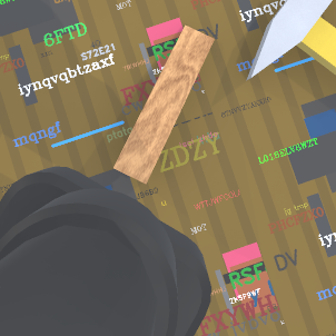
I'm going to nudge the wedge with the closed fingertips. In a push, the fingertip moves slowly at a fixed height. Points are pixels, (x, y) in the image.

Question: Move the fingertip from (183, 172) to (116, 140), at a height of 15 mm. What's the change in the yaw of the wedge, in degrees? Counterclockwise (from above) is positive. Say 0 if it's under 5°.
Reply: -37

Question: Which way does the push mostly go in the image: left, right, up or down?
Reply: left
